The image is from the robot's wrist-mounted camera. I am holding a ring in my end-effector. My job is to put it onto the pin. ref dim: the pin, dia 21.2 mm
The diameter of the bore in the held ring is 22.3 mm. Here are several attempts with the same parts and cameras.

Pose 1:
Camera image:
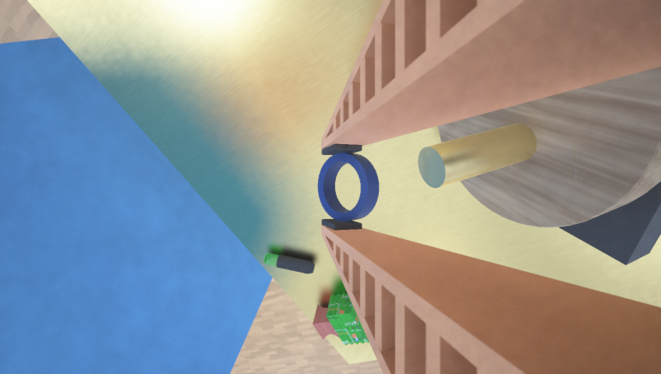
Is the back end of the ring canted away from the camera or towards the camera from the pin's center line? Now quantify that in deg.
towards, 29.2°
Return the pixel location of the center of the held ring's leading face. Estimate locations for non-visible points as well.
[352, 186]
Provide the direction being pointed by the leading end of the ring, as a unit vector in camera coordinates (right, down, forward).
[0.71, -0.04, 0.70]

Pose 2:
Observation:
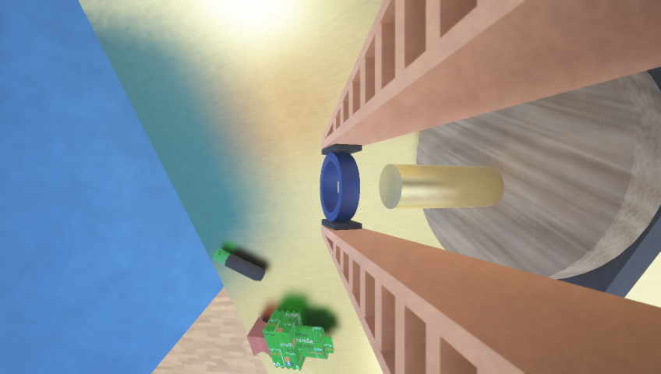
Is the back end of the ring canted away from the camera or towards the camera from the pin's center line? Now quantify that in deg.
0.0°
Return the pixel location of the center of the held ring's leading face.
[346, 187]
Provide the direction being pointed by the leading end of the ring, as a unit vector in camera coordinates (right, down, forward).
[0.95, 0.00, 0.32]

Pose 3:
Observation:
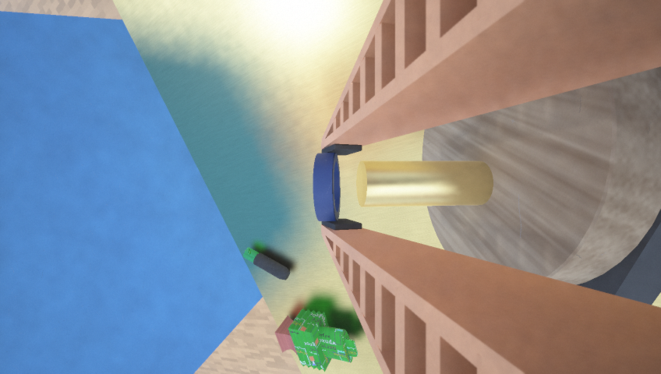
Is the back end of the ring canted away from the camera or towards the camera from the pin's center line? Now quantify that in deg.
away, 15.2°
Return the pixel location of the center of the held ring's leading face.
[337, 186]
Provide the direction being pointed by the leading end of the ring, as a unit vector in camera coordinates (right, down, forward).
[0.99, -0.02, -0.13]

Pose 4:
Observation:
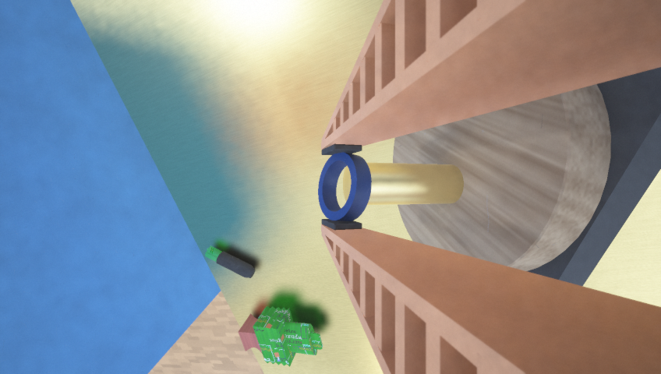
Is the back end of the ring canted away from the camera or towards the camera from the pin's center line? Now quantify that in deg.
towards, 15.1°
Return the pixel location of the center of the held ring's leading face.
[350, 187]
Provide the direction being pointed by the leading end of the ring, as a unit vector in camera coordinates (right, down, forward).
[0.84, 0.11, 0.53]

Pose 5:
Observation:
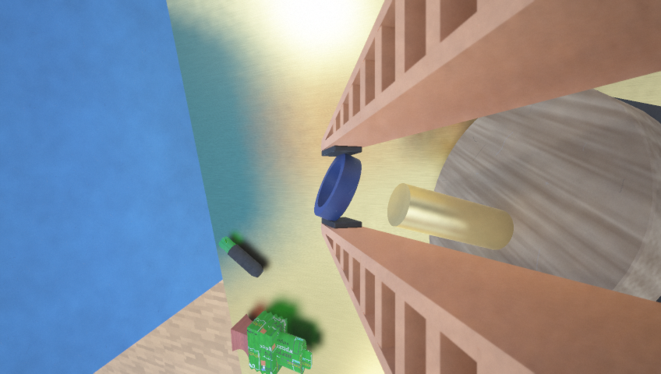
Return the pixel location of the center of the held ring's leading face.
[344, 190]
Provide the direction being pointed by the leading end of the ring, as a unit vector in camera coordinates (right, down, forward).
[0.89, 0.39, 0.23]

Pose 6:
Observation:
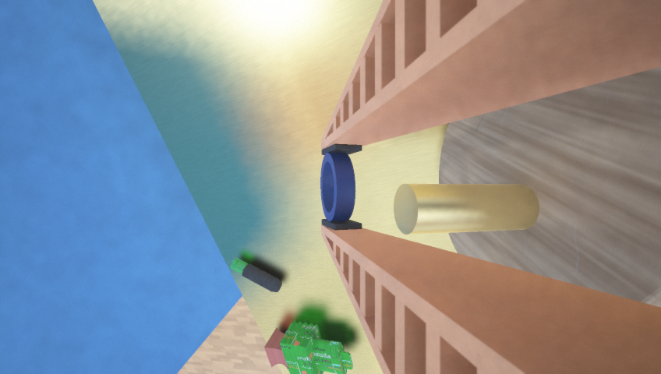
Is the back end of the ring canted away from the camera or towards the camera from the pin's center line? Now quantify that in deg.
away, 0.1°
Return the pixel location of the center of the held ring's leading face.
[344, 186]
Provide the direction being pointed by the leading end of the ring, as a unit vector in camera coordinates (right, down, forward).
[0.97, -0.03, 0.24]

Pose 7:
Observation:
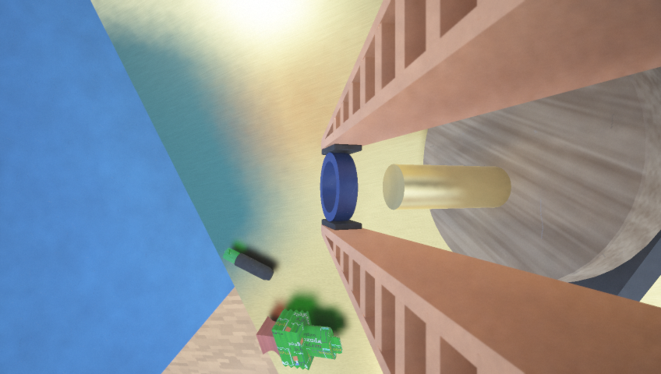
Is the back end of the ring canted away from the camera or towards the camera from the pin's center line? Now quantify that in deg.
0.0°
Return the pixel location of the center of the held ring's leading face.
[345, 187]
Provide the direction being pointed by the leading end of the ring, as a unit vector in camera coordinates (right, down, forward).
[0.96, 0.00, 0.28]
